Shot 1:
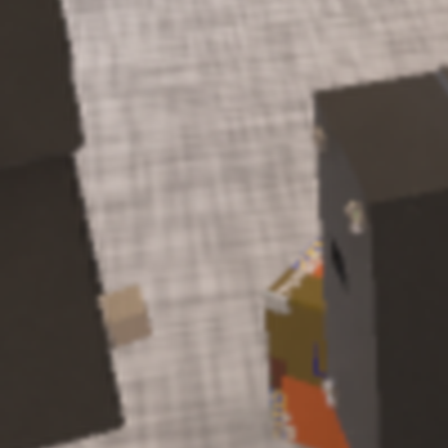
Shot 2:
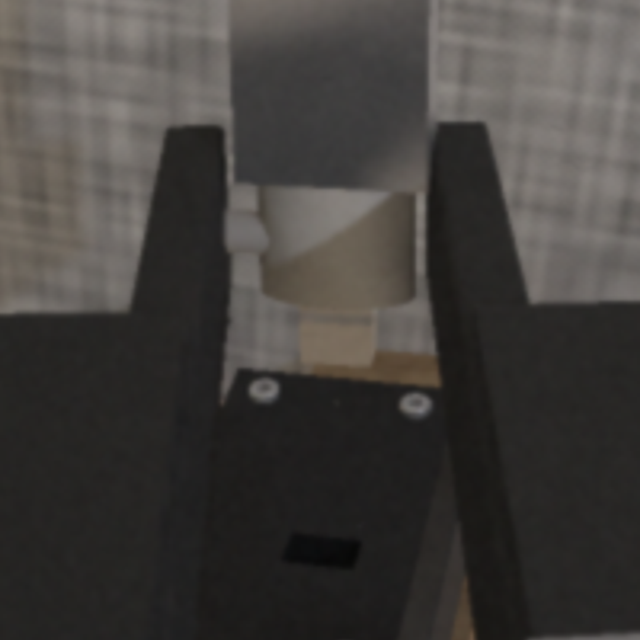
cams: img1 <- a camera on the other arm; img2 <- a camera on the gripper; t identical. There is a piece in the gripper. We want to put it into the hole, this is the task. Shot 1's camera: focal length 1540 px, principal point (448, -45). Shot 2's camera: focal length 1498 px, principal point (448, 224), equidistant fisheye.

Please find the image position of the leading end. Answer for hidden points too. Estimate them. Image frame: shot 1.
(145, 309)
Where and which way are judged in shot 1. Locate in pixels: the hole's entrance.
(338, 263)
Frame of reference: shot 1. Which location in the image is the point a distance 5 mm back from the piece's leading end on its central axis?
(112, 320)
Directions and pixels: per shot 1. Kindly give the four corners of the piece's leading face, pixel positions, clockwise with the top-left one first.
(139, 284), (146, 306), (152, 334), (145, 311)
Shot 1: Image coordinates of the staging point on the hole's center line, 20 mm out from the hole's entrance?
(207, 289)
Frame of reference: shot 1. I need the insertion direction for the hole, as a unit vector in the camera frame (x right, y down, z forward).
[0.95, -0.14, 0.28]
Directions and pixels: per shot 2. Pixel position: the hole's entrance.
(321, 551)
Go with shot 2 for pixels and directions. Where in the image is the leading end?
(338, 356)
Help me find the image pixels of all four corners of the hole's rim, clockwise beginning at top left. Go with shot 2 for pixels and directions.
(290, 532), (362, 540), (353, 570), (280, 561)
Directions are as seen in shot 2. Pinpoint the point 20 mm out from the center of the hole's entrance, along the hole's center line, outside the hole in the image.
(311, 431)
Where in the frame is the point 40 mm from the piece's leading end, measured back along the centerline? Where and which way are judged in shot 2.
(335, 21)
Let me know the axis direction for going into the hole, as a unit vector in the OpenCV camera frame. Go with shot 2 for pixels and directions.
[0.01, 0.84, 0.54]
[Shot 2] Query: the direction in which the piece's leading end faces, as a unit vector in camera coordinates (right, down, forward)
[-0.02, 0.92, 0.40]
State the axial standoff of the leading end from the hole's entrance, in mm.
29 mm
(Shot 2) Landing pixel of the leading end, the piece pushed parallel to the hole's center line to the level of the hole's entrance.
(351, 534)
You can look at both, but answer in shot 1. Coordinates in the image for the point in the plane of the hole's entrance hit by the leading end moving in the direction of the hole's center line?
(334, 271)
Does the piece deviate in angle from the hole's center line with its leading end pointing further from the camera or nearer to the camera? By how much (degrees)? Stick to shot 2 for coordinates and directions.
nearer, 9°
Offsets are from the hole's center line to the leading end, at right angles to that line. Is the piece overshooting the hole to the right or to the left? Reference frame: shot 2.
right
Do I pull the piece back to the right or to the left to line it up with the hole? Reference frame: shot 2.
left
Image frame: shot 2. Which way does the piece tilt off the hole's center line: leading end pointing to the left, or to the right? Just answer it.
left
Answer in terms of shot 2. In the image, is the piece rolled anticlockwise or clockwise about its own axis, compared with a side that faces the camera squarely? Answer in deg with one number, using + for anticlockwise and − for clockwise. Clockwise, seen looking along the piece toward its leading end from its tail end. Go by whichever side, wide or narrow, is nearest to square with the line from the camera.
-9
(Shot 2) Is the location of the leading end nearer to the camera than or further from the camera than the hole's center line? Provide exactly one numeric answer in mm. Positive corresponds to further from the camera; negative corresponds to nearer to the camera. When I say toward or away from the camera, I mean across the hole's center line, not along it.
3
